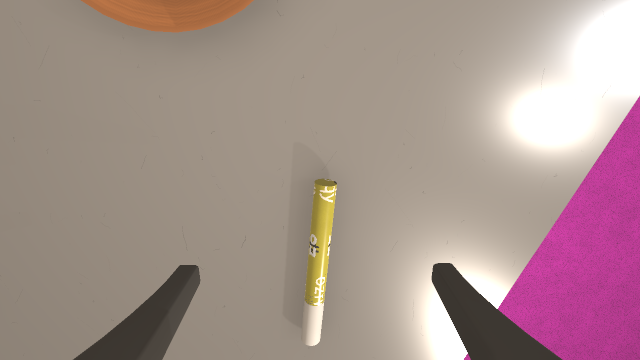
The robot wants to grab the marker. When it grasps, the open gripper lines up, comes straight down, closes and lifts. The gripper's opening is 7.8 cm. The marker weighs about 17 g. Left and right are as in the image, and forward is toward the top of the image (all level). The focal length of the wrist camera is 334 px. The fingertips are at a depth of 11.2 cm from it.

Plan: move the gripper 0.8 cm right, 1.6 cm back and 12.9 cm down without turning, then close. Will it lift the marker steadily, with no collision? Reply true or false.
true

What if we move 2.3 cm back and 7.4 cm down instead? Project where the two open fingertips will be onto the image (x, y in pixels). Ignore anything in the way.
[247, 230] and [384, 230]

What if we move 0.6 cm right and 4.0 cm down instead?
[241, 220] and [415, 219]

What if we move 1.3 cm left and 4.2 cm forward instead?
[136, 150] and [402, 149]

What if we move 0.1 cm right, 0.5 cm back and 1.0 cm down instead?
[212, 267] and [423, 266]

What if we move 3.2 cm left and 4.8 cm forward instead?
[67, 132] and [339, 131]

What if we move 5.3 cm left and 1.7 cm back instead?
[52, 315] and [276, 313]

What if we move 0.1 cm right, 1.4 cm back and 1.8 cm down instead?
[222, 276] and [417, 274]
